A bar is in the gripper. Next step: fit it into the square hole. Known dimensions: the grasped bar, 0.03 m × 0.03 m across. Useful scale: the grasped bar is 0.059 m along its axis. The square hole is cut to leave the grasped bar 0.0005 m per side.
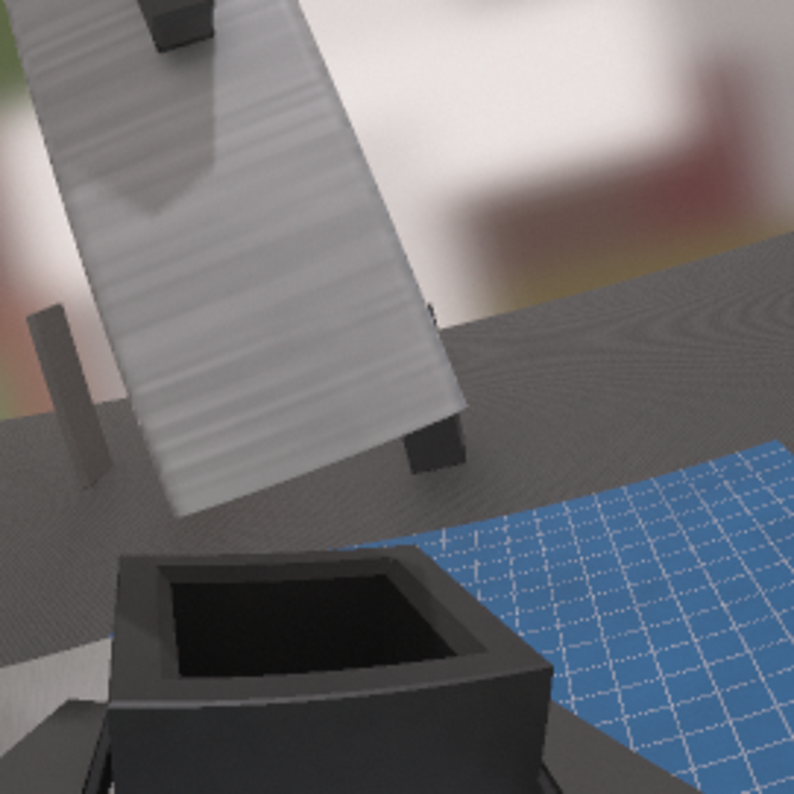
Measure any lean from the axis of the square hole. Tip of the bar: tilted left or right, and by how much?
Right by 22°
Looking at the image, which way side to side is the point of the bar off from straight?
Right
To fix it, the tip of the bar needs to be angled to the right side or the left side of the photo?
It needs to be angled to the left side.
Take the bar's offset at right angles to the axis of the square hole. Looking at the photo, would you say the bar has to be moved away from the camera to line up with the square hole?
Yes
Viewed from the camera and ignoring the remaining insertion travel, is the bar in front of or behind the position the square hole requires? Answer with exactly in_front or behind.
in_front
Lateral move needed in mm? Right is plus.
-2 mm
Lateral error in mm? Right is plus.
2 mm
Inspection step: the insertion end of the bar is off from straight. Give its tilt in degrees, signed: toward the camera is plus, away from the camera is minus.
6°
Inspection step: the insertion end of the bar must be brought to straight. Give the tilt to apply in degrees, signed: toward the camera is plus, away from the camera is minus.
-6°
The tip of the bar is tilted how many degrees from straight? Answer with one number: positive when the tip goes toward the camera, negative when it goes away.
+6°
